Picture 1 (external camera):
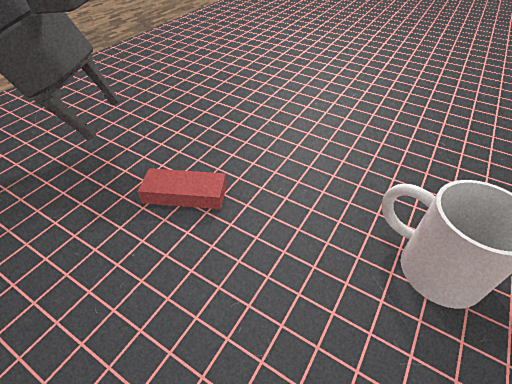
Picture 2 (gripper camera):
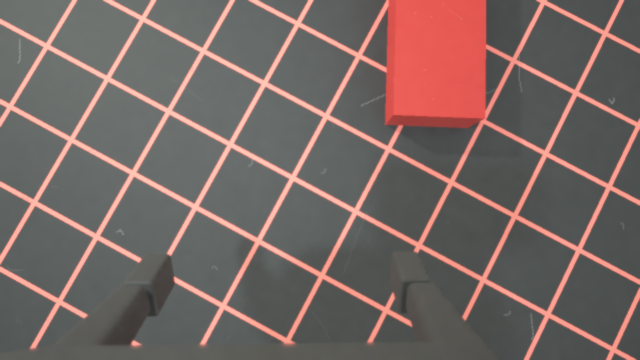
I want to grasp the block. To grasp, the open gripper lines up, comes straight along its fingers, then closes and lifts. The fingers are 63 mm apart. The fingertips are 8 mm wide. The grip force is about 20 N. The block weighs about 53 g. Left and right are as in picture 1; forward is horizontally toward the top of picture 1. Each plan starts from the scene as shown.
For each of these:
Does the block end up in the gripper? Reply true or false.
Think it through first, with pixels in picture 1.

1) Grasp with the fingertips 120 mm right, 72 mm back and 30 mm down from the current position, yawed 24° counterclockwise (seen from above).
Open fingertips: [198, 162] and [214, 201]
Their height above the table: 26 mm
Way in: clear.
Between the pads: nothing. They close 6 mm short of it.
Answer: false

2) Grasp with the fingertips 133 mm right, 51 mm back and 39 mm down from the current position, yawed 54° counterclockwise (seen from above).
Open fingertips: [200, 162] and [241, 186]
Their height above the table: 17 mm
Way in: clear.
The fingers overlap it by 4 mm from their tips.
They meet a corner or a slope.
That's too steep for friction to hold.
Answer: false
